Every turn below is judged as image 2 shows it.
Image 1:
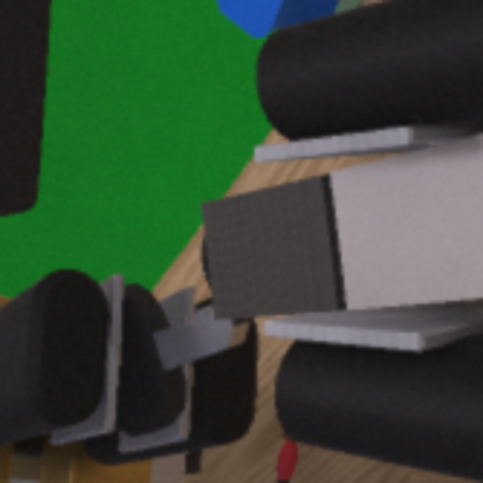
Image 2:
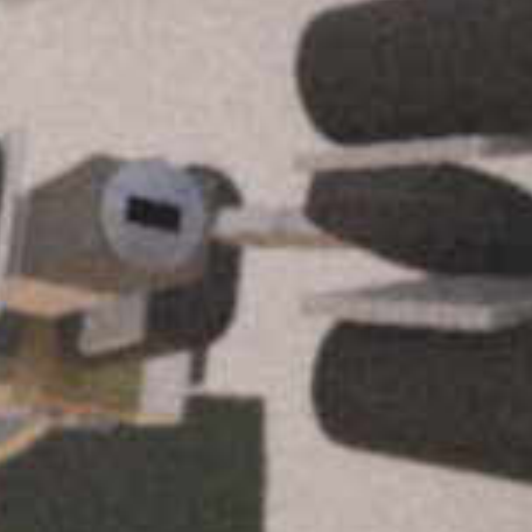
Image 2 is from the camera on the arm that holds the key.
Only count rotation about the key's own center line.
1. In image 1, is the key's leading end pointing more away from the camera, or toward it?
toward
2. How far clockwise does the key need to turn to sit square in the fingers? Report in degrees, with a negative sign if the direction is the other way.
-23.8
